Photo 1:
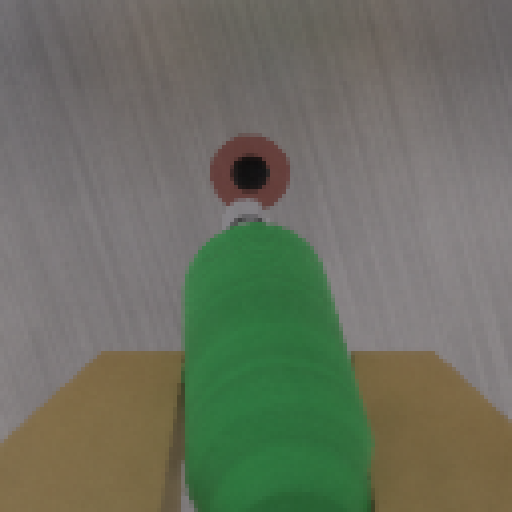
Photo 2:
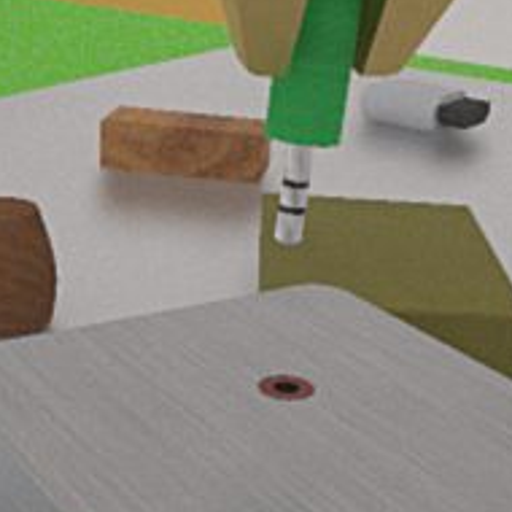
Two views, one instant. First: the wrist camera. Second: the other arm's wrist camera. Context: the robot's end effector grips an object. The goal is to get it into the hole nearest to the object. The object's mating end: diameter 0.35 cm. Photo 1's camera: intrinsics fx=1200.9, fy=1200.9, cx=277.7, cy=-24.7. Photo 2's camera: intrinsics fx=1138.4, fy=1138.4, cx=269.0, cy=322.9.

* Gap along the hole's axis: 20.0 mm
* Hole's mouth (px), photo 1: (250, 173)
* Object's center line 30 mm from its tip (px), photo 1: (273, 411)
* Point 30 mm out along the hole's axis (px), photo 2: (303, 176)
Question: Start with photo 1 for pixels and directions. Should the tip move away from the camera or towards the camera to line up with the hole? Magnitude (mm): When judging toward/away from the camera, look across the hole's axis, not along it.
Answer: Away, 3.6 mm
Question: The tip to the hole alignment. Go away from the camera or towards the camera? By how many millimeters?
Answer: Away, 3.6 mm
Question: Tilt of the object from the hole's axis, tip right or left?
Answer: Left
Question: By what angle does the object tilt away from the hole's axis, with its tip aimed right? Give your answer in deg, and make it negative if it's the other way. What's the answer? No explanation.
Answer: -4
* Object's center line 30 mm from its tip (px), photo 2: (320, 11)
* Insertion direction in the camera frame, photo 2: [-0.07, 0.92, 0.39]
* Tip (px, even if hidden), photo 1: (245, 216)
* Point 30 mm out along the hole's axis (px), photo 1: (243, 316)
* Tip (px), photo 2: (287, 241)
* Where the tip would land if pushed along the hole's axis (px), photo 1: (249, 137)
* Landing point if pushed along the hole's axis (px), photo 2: (277, 376)
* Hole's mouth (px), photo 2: (286, 387)
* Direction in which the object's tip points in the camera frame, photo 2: [-0.13, 0.93, 0.35]
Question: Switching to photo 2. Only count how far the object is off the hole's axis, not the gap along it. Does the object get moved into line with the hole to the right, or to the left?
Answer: right
